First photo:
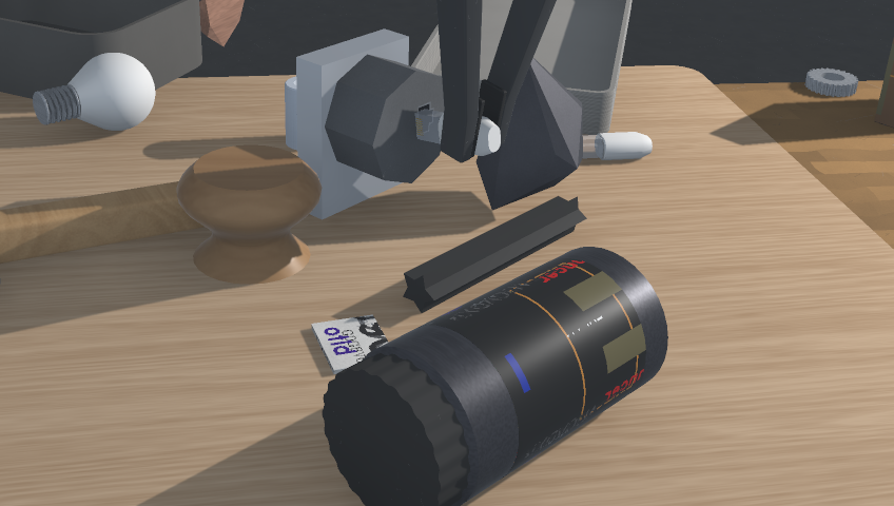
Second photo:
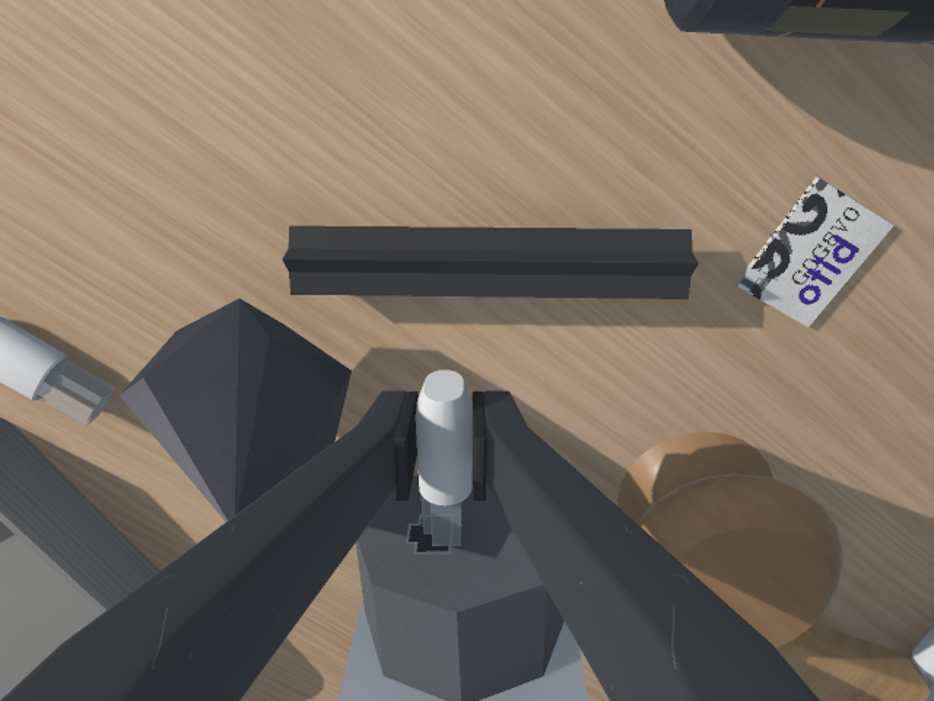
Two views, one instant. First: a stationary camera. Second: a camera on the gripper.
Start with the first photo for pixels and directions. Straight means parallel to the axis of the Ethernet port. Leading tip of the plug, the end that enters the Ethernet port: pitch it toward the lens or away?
Toward the lens
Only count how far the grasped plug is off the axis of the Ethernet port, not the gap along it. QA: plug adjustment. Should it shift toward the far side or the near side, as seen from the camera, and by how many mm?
Far side, 2.1 mm
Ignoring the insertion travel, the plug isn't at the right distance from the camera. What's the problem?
It's too close to the camera.
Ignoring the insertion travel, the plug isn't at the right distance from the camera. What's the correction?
Move it farther from the camera.
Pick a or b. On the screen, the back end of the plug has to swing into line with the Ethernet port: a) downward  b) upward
a
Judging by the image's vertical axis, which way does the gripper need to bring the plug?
Up
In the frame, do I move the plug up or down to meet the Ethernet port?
up
